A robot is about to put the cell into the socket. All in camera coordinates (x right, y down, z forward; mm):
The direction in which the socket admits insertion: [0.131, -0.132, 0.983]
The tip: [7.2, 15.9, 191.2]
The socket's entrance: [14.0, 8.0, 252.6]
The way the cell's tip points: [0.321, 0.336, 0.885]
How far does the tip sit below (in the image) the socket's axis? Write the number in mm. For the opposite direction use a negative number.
-0.4
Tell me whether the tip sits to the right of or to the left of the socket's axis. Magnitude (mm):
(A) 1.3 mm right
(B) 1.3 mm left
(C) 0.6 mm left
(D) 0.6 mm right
A
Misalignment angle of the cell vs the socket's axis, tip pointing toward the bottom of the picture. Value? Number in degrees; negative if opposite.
+27
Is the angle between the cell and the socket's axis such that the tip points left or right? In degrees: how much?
12° right
